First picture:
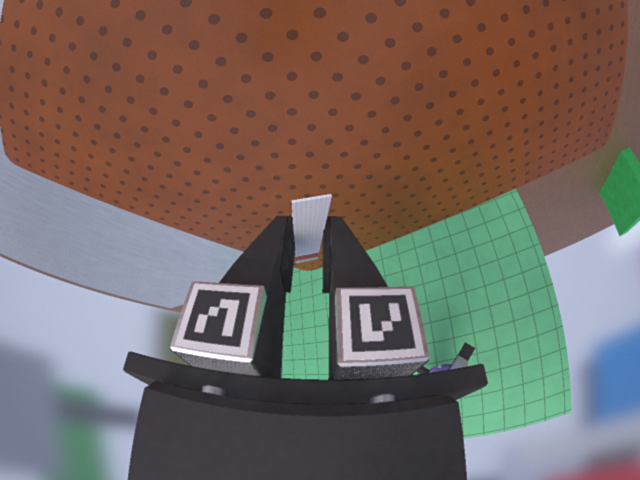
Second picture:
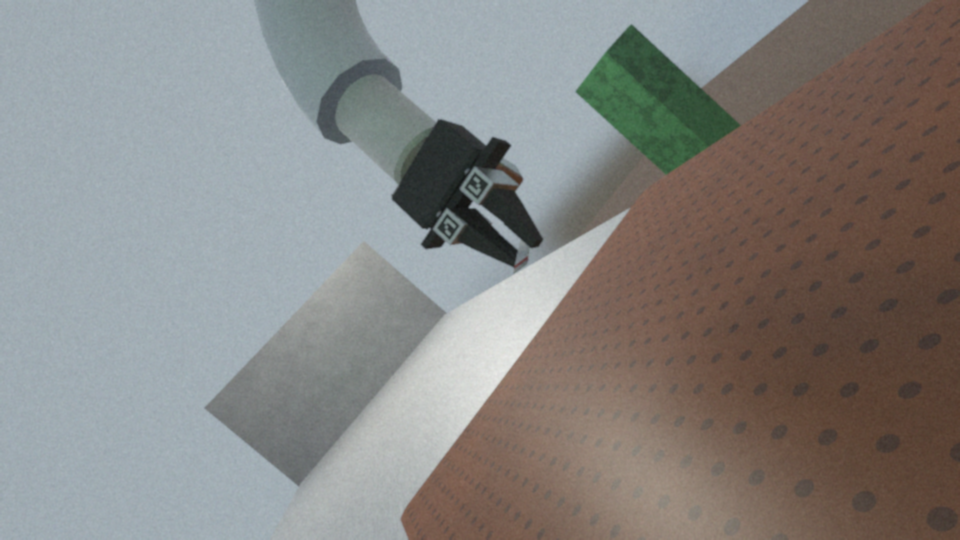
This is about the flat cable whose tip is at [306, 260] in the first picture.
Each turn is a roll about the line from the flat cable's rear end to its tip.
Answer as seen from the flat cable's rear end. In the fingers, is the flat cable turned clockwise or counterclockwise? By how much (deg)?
14° counterclockwise
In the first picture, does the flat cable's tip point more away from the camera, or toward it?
away
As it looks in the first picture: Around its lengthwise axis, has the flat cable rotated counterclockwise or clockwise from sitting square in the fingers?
counterclockwise
